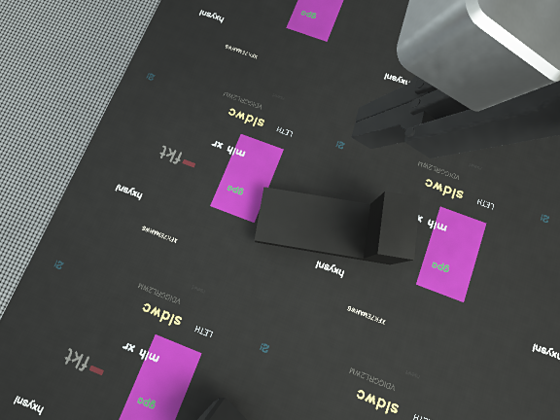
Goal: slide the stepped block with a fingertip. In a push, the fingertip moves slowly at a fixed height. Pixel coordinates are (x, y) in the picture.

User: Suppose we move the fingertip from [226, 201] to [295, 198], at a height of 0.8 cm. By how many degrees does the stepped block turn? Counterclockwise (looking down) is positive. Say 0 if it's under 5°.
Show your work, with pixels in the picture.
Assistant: In the picture, it goes mostly right.
The center of mass is at [351, 227].
The push's line passes above the center of mass.
Pushing right, above the center of mass, turns it clockwise.
Answer: -11
